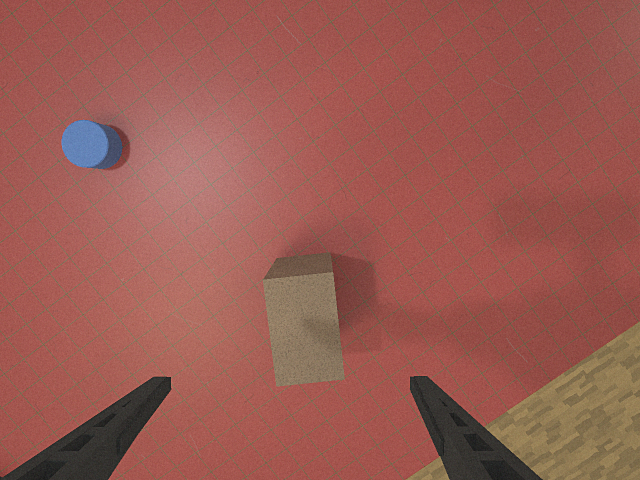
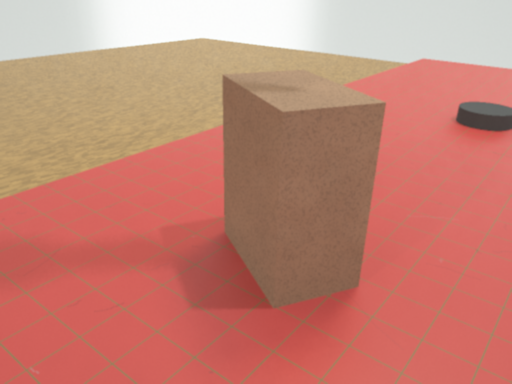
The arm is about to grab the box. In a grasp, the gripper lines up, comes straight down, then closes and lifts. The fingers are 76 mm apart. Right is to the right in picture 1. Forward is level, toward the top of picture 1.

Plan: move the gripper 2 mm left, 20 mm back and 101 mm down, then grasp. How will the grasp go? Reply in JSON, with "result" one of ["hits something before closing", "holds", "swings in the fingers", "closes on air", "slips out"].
{"result": "closes on air"}

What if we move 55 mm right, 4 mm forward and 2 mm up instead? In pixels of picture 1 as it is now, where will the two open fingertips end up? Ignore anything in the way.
(343, 373) and (586, 373)

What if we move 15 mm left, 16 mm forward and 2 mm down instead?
(125, 332) and (363, 332)
